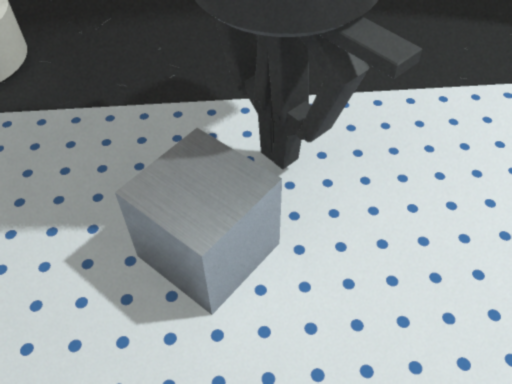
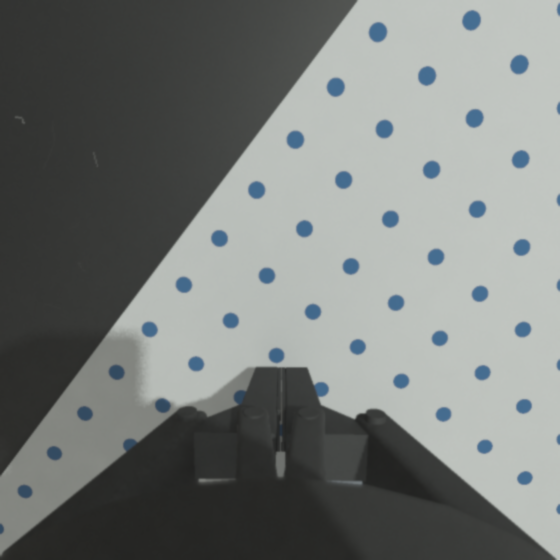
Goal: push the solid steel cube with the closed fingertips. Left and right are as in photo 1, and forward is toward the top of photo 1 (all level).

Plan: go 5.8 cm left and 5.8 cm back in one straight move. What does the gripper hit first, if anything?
The solid steel cube
